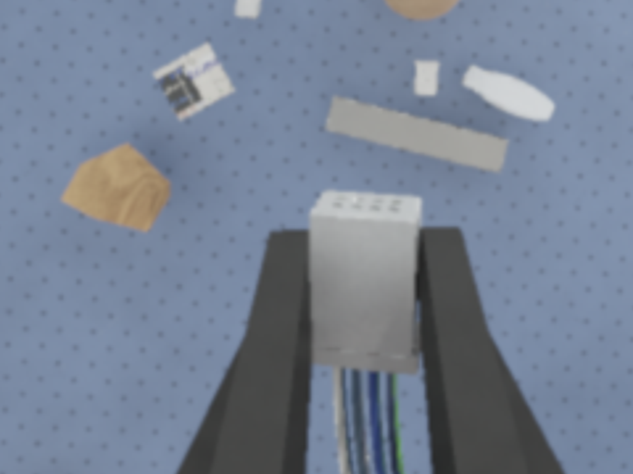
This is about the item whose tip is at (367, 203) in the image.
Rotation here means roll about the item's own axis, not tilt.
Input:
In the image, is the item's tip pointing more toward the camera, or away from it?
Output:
Toward
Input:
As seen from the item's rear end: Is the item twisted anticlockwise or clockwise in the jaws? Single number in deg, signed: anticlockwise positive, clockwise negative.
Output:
9
